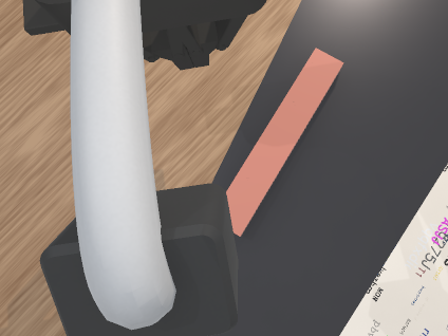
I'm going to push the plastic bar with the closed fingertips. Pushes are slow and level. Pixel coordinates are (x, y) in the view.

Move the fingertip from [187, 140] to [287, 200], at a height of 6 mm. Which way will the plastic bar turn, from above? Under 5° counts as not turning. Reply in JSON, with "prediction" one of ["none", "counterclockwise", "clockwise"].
{"prediction": "counterclockwise"}
